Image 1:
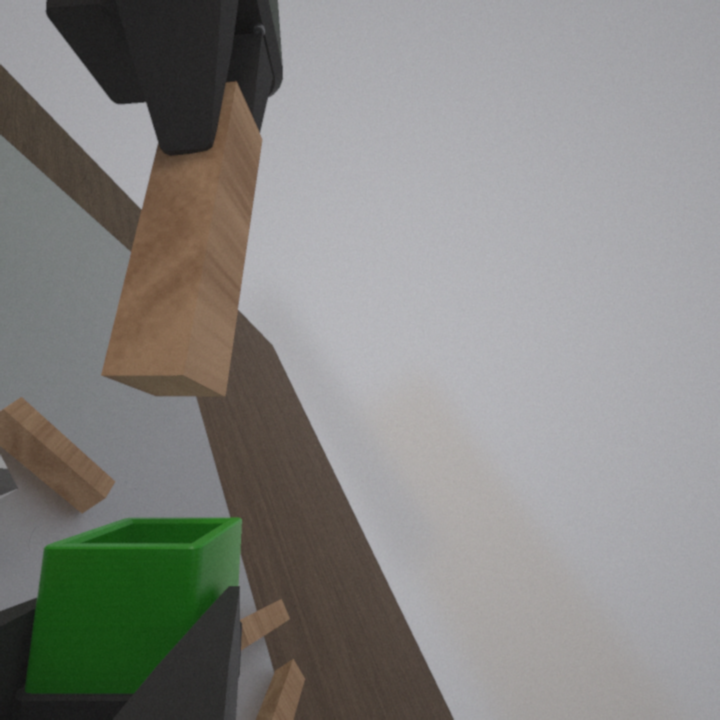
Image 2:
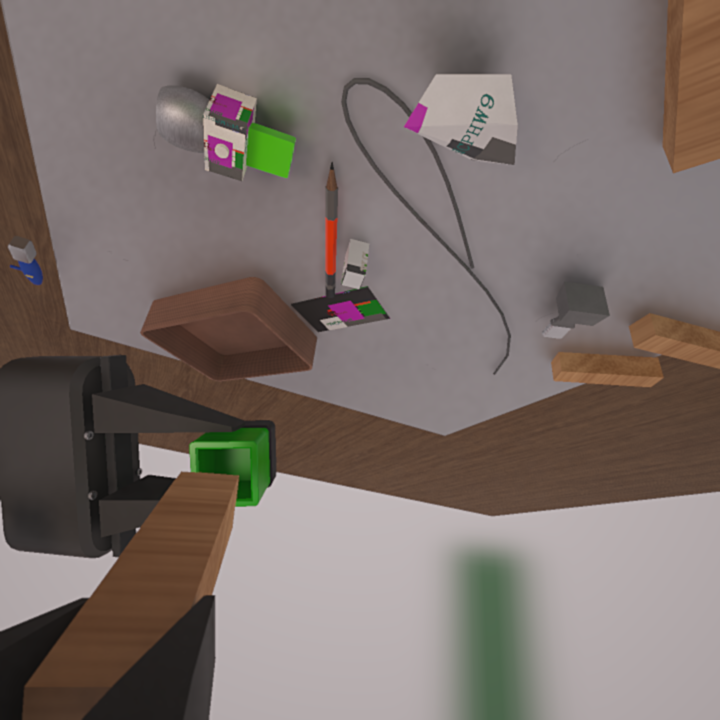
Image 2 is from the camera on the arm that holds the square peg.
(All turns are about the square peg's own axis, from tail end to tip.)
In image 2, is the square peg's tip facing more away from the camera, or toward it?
away
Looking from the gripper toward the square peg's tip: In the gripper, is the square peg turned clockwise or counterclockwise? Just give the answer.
clockwise
